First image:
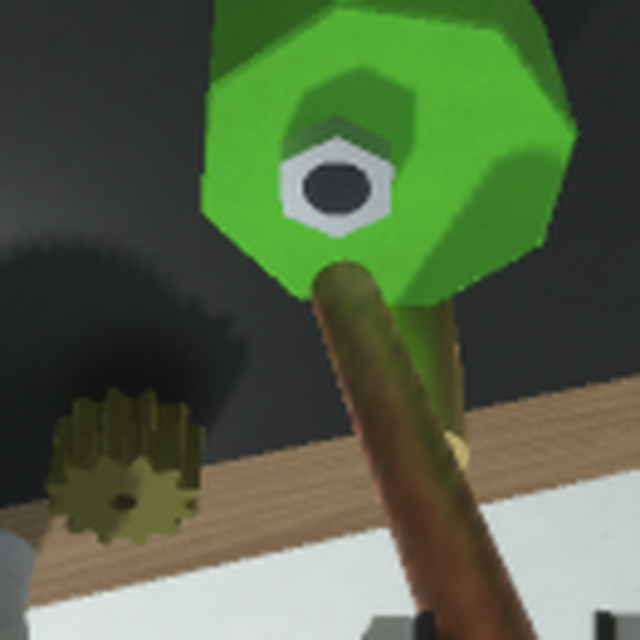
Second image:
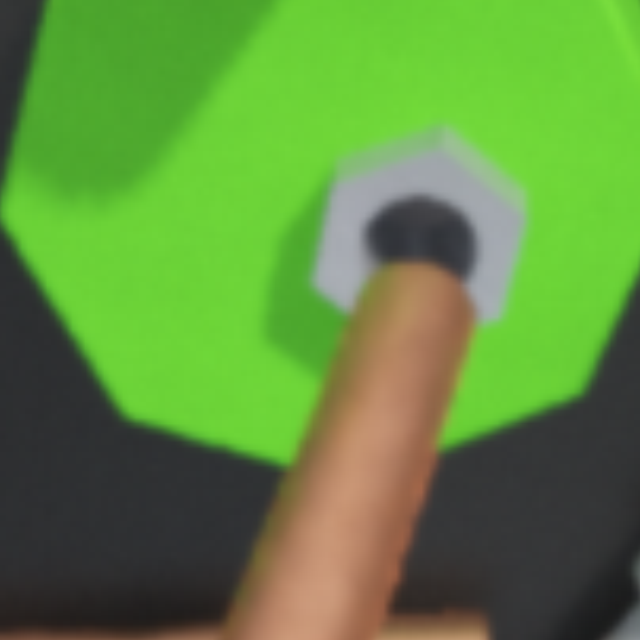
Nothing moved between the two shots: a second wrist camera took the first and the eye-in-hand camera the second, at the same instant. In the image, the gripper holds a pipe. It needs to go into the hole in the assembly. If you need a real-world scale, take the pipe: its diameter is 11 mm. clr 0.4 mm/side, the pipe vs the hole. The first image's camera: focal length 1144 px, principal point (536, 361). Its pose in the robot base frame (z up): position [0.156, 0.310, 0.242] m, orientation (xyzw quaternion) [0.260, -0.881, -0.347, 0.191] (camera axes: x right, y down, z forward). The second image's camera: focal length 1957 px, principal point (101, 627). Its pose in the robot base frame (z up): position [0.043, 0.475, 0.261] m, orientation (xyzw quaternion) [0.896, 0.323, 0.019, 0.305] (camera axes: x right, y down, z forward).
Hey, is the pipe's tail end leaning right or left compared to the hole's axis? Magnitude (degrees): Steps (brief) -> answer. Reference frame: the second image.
Tip at (416, 313)
30 mm back along its center line: (332, 545)
If it were straight, that would be at (403, 481)
The difference has a component of 67.0 px left
At about 13.1 px/mm, that's 67.0 / 13.1 = 5.1 mm
Its tail end leans asin(5.1 / 30) = 10° that way, so its tip points right
So: Left, 10 degrees
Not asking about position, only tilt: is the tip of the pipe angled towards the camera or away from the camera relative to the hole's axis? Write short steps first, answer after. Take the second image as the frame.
Tip at (416, 313)
30 mm back along its center line: (332, 545)
If it were straight, that would be at (403, 481)
The difference has a component of 76.6 px away from the camera
At about 11.07 px/mm, that's 76.6 / 11.07 = 6.9 mm
Its tail end leans asin(6.9 / 30) = 13° that way, so its tip points towards the camera
So: Towards
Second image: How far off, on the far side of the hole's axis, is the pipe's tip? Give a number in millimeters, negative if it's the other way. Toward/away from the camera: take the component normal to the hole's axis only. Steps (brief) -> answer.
The second image: tip at (416, 313), hole at (417, 252)
The first image: tip at (343, 290), hole at (337, 189)
Let g be the gap along the axis, d the offset away from the second image's camera, and s the offset to the right in the second image
s ≈ 0.3 mm
In the second image it looks 5.3 mm out along the axis: 0.39 g + 0.92 d = 5.3
In the first image it looks 16.5 mm out along the axis: 0.6 g - 0.8 d + 0.08 s = 16.5
Solving: g = 22.5 mm, d = -3.8 mm
So: -3.8
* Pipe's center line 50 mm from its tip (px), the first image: (412, 465)
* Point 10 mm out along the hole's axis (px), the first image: (339, 225)
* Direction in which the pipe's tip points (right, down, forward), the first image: [-0.31, -0.50, 0.81]
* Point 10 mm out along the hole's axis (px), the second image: (414, 294)
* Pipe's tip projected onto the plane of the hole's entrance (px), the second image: (423, 216)
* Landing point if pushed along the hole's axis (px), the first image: (338, 206)
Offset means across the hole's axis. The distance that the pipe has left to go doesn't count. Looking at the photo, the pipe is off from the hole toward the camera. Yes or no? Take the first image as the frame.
No
